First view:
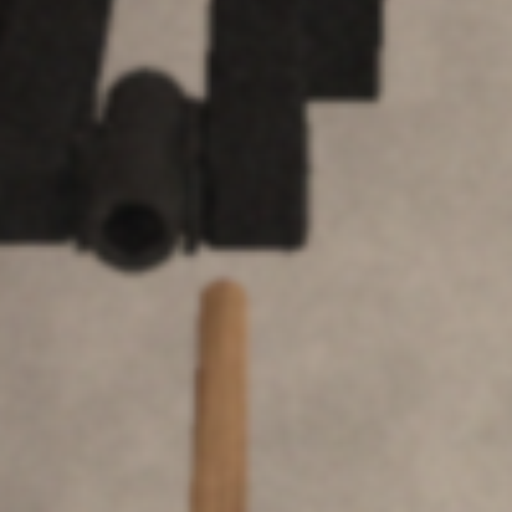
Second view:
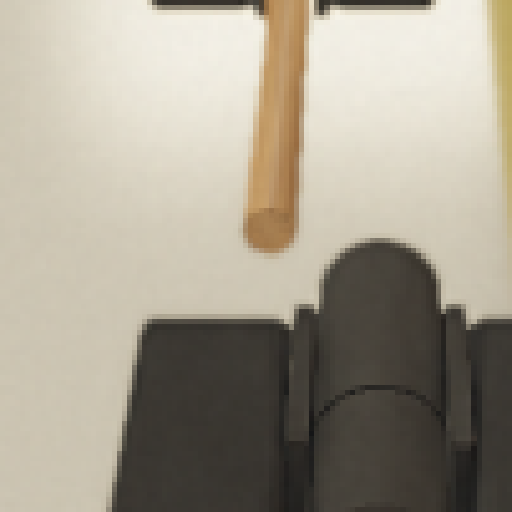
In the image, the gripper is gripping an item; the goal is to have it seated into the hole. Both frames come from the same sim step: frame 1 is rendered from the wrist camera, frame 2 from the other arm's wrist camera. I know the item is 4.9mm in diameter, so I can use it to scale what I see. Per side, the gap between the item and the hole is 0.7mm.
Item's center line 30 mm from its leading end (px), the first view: [219, 468]
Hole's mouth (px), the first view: [132, 230]
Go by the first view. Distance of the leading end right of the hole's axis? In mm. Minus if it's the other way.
9.7
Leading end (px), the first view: [223, 300]
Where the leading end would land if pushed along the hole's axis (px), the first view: [225, 248]
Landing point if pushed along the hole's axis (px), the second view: [263, 308]
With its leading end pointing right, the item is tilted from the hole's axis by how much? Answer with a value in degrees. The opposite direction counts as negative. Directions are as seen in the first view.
0
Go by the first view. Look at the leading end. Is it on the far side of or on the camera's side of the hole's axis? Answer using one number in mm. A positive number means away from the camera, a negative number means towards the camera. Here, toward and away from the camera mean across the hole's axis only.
1.3
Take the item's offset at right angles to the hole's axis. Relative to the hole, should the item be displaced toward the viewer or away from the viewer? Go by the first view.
Toward the viewer
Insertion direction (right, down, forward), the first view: [0.01, -0.40, 0.92]
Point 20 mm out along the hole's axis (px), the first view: [122, 326]
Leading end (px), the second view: [269, 232]
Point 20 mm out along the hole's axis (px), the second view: [380, 161]
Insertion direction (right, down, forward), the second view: [0.00, 0.40, -0.92]
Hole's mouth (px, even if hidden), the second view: [380, 290]
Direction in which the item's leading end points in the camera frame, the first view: [0.01, -0.40, 0.92]
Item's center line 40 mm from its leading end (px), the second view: [288, 18]
